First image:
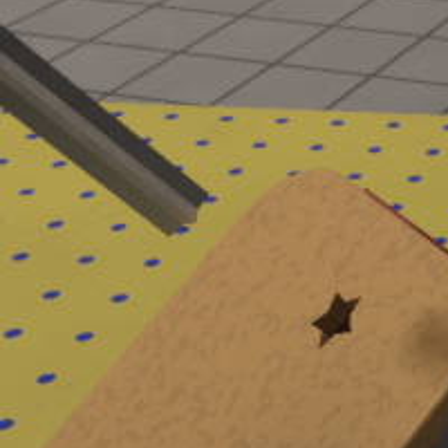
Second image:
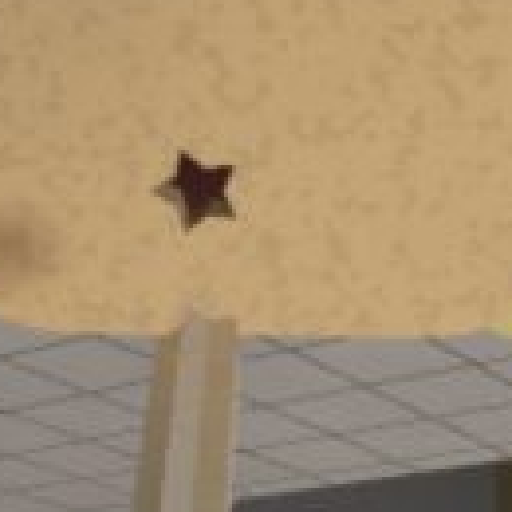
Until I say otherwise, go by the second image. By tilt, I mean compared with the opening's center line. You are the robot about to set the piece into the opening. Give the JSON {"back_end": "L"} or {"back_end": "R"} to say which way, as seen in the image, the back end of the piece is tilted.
{"back_end": "R"}
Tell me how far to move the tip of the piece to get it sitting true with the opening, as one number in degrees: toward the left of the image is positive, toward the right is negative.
-3°
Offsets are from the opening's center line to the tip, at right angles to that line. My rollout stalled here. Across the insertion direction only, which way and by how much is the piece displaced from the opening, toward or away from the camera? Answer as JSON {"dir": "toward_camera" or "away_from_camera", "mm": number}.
{"dir": "toward_camera", "mm": 1}
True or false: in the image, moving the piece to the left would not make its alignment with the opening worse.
True
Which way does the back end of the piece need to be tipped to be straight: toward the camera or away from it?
The back end needs to be tipped toward the camera.
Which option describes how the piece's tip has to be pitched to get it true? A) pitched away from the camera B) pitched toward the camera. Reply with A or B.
A
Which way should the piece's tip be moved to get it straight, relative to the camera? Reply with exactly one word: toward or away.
away
